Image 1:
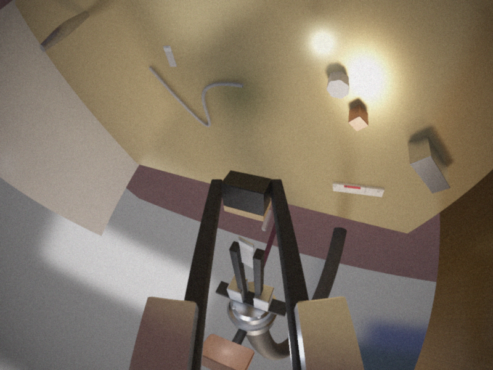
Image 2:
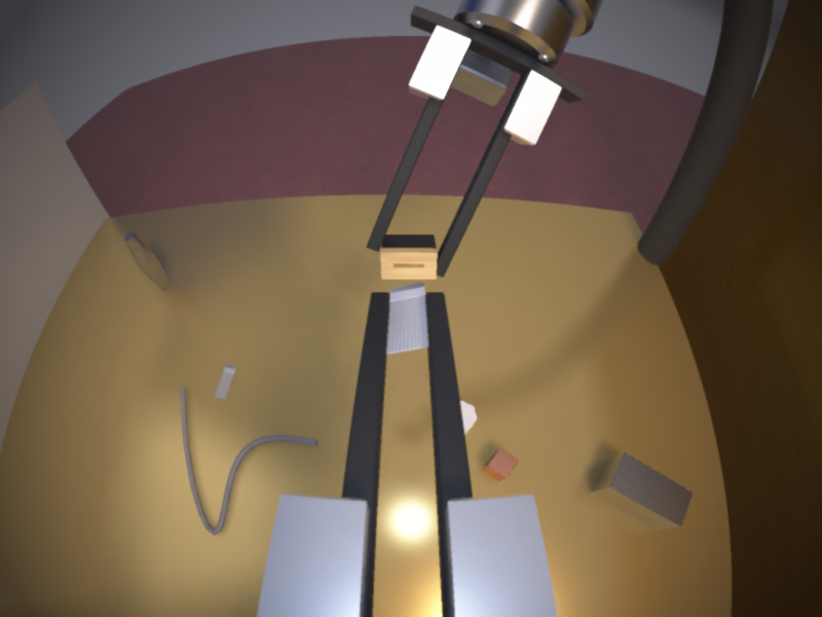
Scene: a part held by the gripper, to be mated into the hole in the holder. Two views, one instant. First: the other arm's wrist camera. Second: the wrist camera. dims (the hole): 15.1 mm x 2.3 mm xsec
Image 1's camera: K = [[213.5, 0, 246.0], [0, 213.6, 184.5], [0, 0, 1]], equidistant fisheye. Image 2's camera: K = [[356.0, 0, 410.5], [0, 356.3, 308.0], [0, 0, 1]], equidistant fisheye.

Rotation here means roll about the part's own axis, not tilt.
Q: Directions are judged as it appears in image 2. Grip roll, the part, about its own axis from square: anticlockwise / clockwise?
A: anticlockwise
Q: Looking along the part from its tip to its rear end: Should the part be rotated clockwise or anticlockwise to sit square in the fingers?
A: anticlockwise
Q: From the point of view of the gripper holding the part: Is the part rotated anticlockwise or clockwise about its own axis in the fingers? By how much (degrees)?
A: anticlockwise, 13°
